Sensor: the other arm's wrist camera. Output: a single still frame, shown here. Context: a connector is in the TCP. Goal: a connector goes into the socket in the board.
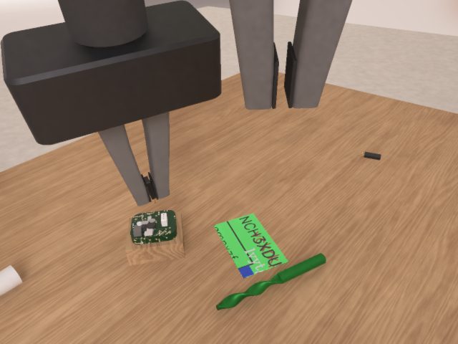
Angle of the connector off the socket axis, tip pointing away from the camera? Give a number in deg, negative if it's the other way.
7
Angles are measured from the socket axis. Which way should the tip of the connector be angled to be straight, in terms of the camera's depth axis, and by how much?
Toward the camera, 7°
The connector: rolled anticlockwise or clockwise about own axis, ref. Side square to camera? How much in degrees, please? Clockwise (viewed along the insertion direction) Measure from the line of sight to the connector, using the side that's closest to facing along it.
Hard to tell from this view: probably between 14° clockwise and 39° anticlockwise. A closer look or another angle would help.
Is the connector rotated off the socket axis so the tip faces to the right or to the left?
Right
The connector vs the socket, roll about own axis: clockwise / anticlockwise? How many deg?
Unclear from this view: somewhere between 0° and 52° anticlockwise. A closer look or another angle would help.
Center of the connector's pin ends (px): (154, 201)
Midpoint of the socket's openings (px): (163, 216)
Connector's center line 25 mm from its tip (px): (146, 179)
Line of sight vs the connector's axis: 47°
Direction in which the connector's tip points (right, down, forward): [0.12, 0.73, 0.67]
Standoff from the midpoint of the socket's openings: 18.1 mm
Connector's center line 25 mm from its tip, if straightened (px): (149, 176)
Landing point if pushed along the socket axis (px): (157, 217)
